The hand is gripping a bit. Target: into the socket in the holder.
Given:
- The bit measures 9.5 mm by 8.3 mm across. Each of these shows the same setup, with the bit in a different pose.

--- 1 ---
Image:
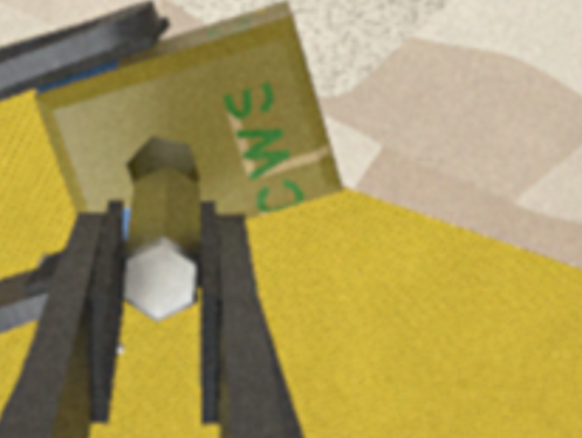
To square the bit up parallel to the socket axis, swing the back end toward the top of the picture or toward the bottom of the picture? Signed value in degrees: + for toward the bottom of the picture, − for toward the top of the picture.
0.0
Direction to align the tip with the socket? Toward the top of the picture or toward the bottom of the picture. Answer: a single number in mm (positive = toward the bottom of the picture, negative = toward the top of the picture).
-2.0

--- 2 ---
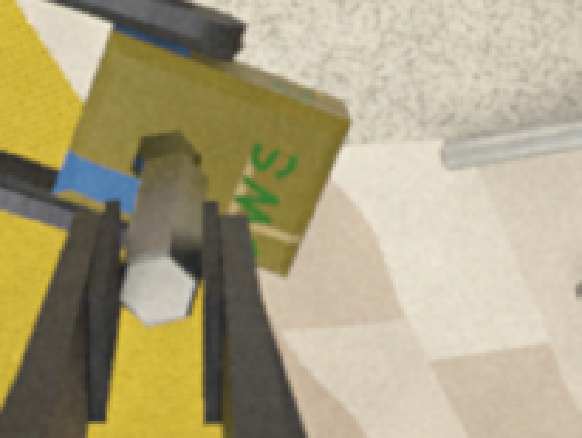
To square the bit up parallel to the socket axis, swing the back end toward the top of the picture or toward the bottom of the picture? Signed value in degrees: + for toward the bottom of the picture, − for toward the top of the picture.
-5.6
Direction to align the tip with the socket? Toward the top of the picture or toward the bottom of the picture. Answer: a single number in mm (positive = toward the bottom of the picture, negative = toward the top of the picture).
1.3

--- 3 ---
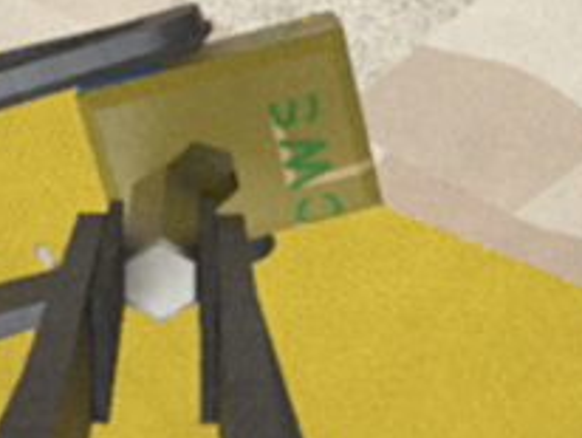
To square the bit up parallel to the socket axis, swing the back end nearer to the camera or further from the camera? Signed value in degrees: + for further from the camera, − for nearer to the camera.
0.0
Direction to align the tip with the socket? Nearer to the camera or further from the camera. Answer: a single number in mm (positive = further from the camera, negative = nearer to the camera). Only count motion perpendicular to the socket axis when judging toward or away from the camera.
-1.8
